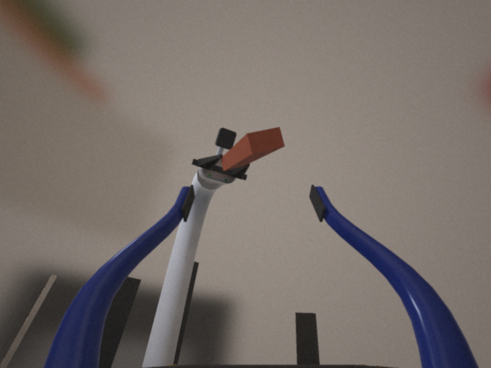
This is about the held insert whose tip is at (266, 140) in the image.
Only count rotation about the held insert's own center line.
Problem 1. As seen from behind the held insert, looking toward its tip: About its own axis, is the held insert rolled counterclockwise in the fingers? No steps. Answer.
No
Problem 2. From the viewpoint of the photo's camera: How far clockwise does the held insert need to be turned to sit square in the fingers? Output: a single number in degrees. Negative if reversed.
30.5
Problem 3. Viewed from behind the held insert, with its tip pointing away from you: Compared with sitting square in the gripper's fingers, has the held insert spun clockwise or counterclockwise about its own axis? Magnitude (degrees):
30.5° clockwise
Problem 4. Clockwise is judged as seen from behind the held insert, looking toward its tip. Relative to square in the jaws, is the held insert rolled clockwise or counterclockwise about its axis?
Clockwise
